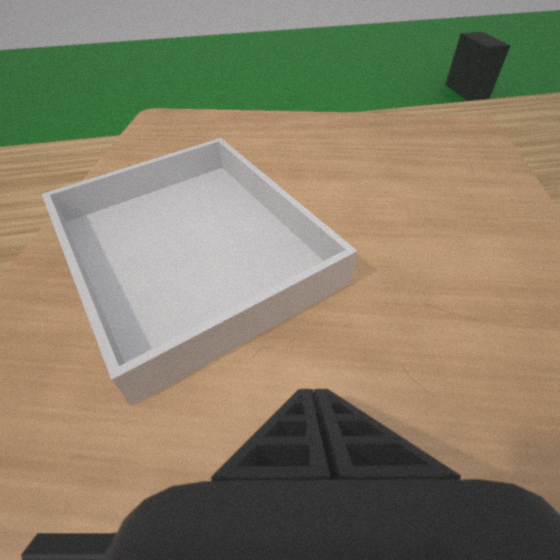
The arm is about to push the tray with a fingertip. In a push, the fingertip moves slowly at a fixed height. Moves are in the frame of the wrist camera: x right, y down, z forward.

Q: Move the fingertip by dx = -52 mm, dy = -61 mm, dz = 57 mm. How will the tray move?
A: It slides along with almost no turn.

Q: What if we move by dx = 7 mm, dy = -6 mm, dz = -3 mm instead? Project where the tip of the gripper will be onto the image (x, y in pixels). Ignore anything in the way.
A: (333, 392)

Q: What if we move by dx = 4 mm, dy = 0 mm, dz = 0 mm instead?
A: (323, 405)

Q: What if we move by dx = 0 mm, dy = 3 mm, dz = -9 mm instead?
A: (315, 423)

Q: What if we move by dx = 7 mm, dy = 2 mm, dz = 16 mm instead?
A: (324, 396)

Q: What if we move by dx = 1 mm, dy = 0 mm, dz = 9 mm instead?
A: (312, 397)
